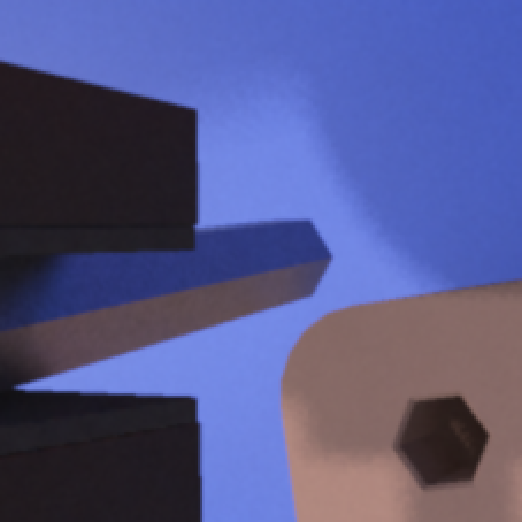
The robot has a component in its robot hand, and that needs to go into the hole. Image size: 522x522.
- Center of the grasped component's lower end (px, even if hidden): (291, 257)
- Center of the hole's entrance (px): (442, 441)
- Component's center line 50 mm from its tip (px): (23, 312)
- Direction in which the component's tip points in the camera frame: [0.09, -0.02, 1.00]
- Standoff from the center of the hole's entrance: 2.0 mm

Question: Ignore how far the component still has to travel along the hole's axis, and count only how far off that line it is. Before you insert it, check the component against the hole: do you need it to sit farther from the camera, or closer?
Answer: Closer

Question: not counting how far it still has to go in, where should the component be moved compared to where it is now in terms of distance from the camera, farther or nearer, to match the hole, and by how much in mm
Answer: nearer, 8.3 mm

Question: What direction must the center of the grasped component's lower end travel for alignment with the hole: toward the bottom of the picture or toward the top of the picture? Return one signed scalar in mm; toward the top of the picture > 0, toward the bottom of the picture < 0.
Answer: -16.6

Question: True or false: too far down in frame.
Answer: False

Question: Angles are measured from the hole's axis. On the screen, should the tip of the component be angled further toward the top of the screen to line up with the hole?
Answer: No

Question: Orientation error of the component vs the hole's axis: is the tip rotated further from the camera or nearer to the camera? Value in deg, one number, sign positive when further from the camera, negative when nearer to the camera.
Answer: 11

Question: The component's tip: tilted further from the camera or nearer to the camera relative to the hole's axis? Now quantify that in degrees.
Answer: Further, 11°

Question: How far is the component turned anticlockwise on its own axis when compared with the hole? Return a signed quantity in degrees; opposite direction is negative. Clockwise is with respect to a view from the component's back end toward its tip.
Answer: -8

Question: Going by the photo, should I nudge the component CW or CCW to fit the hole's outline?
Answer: Nudge it 8° CCW.
